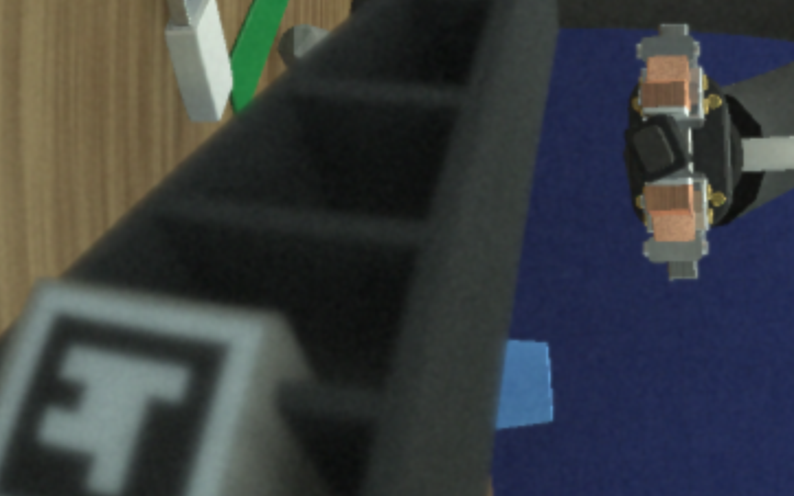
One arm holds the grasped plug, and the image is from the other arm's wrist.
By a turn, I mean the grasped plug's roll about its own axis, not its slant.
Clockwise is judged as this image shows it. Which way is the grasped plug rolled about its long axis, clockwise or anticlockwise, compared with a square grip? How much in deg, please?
23° anticlockwise
